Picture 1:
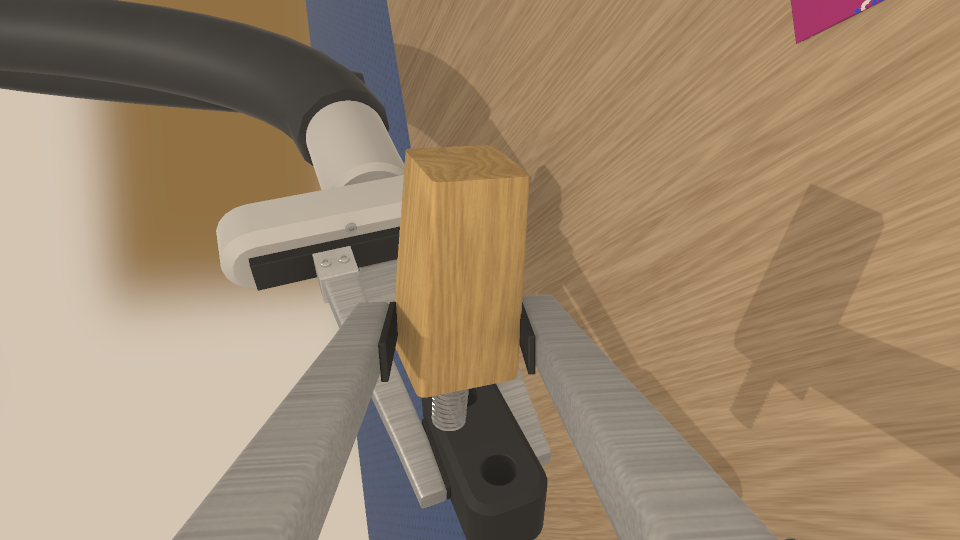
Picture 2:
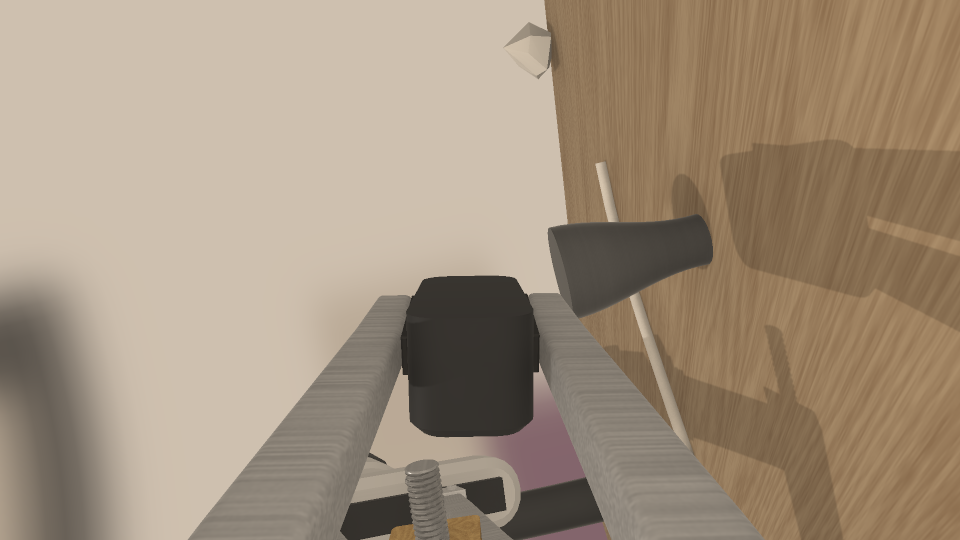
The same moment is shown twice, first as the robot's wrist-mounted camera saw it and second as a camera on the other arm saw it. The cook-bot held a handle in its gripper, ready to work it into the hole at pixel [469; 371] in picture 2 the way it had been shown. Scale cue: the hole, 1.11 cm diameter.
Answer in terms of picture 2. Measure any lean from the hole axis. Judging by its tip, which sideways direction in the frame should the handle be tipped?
Right
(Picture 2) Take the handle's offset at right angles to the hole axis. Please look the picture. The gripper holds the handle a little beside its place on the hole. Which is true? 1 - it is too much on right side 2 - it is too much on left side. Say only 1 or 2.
2
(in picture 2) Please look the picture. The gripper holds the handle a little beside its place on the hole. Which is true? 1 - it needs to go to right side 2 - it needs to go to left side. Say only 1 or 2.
1
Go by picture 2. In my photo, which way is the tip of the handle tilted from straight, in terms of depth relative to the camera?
Away from the camera
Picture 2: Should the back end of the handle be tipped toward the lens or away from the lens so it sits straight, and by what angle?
Away from the lens, 6°
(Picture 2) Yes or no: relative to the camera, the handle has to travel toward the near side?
No
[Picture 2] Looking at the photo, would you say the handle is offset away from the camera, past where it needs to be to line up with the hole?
No
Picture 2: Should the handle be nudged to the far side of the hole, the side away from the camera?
Yes
